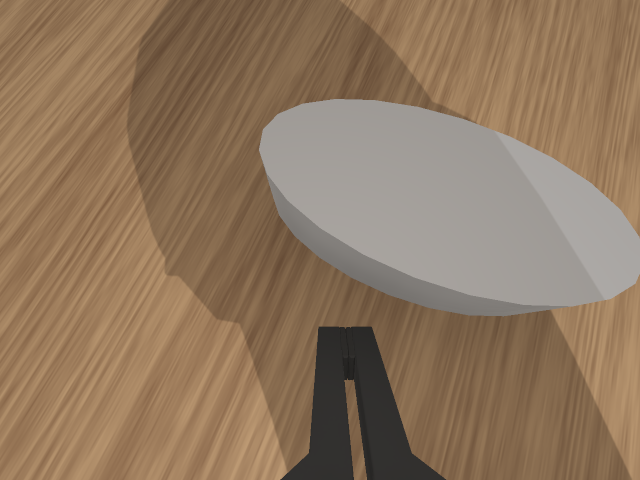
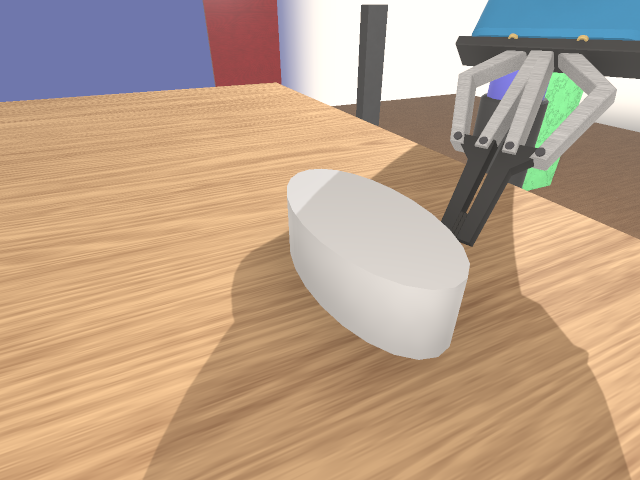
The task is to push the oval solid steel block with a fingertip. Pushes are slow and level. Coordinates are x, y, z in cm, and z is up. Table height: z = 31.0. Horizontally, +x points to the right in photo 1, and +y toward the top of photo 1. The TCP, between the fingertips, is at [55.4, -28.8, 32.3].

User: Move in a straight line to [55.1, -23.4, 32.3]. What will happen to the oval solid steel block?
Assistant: It slides, and turns clockwise by about 25° (seen from above).

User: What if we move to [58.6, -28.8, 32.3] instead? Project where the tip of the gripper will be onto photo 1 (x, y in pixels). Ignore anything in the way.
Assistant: [432, 337]

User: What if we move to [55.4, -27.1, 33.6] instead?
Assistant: [346, 285]

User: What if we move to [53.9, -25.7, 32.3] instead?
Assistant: [304, 254]

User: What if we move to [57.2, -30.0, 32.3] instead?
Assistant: [397, 374]

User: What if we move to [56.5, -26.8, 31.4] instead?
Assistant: [367, 288]

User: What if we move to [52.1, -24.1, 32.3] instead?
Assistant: [260, 216]

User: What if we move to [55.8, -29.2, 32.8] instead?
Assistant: [358, 351]
